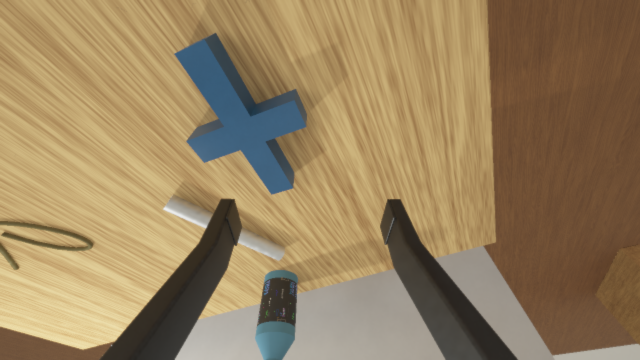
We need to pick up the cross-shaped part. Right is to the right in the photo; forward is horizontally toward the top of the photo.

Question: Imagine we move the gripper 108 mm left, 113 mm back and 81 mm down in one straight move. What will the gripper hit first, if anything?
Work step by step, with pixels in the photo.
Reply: Path of the gripper's tip: (311, 213) to (218, 228)
Height above the table: 146 mm to 65 mm
Nothing is in the way.
Answer: Nothing

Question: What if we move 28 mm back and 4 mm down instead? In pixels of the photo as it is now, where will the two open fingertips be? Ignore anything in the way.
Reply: (249, 237) and (375, 236)

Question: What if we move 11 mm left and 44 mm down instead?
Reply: (237, 168) and (354, 168)

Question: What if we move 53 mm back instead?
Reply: (254, 263) and (371, 262)

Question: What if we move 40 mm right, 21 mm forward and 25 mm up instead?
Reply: (303, 221) and (487, 221)
